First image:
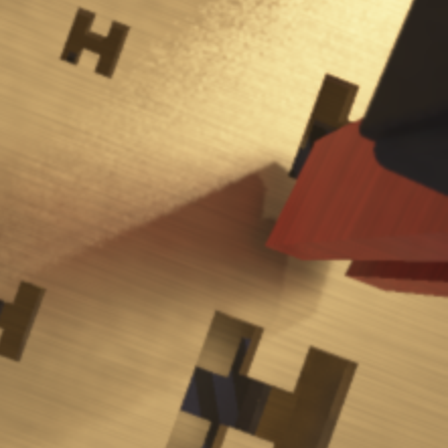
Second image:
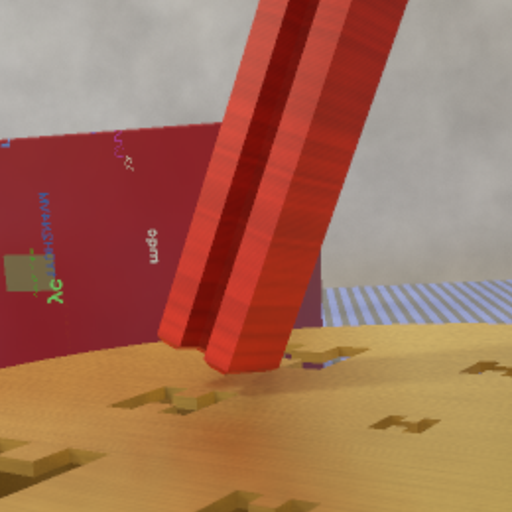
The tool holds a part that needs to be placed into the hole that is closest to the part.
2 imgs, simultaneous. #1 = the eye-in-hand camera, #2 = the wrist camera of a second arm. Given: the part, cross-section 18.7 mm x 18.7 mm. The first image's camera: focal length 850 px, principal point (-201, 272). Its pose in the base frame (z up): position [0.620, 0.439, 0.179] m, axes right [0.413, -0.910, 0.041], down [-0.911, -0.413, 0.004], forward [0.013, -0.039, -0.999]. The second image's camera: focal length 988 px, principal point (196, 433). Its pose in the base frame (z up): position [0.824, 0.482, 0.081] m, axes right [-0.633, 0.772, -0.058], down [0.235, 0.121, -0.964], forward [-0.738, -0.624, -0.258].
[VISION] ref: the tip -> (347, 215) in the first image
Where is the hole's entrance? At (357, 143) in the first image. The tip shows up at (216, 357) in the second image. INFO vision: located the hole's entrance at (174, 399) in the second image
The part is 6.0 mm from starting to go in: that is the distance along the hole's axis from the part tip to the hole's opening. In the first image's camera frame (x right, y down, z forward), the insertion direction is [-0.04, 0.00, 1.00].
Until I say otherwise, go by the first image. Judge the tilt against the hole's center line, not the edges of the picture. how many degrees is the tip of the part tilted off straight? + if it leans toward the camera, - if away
-21°
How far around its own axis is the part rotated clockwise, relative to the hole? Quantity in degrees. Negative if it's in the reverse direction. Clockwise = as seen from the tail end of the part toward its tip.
3
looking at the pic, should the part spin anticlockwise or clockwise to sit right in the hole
anticlockwise
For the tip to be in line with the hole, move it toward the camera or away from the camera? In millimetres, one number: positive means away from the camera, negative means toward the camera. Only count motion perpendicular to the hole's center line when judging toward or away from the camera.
7.8
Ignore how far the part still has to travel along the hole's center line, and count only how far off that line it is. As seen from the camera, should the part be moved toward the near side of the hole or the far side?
far
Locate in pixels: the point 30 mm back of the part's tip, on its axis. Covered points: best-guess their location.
(414, 204)
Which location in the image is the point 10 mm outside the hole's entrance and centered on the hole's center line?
(401, 134)
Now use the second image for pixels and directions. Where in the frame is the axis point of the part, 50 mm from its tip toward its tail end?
(297, 114)
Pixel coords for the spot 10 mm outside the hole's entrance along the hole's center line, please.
(170, 349)
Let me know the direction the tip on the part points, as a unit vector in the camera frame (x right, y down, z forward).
[-0.30, 0.90, 0.33]
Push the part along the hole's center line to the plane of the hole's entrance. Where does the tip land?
(218, 385)
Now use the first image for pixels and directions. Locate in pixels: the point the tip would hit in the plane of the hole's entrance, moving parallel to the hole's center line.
(323, 217)
